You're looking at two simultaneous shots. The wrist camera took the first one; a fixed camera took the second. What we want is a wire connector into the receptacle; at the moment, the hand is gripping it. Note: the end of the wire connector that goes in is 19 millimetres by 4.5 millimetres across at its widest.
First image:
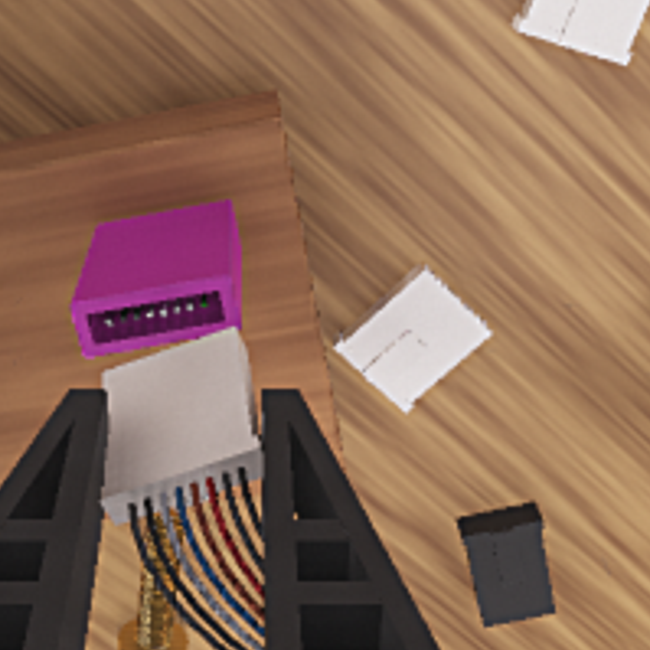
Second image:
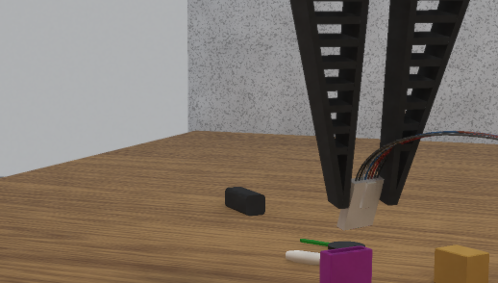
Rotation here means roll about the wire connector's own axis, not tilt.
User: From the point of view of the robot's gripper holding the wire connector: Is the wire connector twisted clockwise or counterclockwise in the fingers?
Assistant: counterclockwise

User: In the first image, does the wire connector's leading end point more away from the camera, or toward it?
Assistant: away

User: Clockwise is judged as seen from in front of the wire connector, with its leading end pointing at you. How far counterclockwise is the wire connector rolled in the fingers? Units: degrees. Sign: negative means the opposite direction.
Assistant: -20

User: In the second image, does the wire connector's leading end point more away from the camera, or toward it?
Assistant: away
